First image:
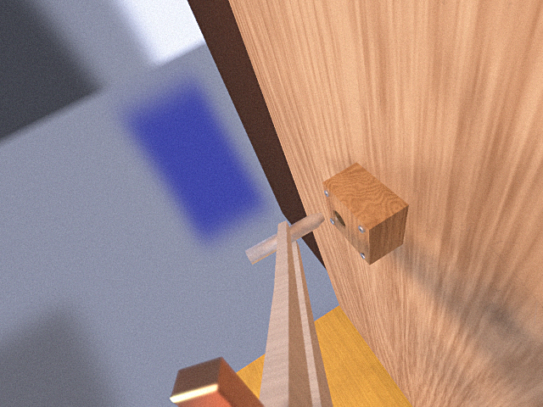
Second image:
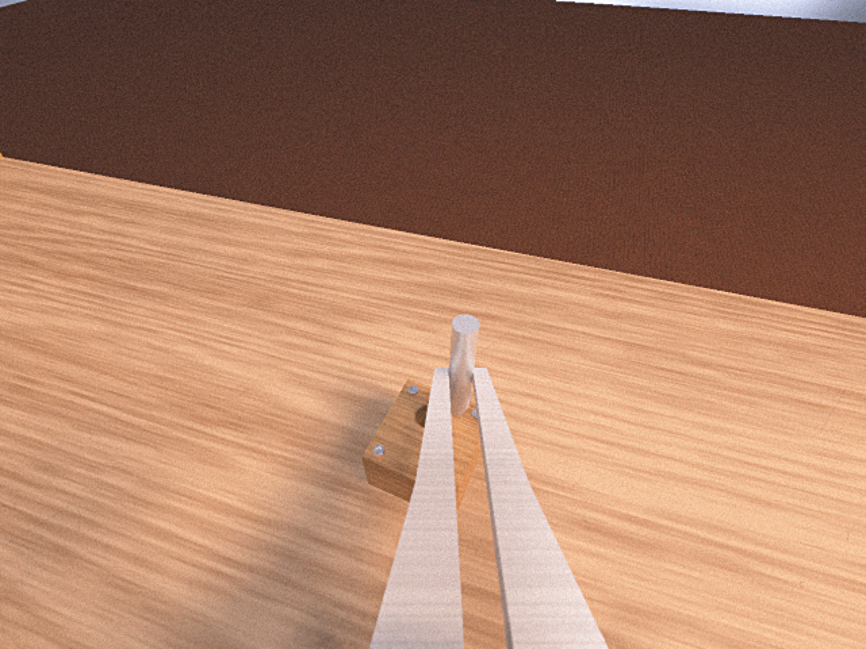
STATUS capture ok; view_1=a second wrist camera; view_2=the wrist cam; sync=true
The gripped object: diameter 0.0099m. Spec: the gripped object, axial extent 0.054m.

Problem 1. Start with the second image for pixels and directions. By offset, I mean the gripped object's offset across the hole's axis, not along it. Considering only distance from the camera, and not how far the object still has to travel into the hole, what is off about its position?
It is too close to the camera
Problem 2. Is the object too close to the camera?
Yes.
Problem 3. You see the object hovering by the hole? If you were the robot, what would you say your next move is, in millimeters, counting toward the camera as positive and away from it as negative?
-5 mm
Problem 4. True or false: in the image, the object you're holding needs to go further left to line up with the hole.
True
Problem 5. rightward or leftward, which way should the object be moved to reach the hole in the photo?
leftward
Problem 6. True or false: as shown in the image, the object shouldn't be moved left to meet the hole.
False
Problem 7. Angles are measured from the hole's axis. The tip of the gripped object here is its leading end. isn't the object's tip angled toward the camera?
yes
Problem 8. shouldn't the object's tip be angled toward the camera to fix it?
no
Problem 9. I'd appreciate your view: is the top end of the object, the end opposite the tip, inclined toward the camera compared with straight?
No
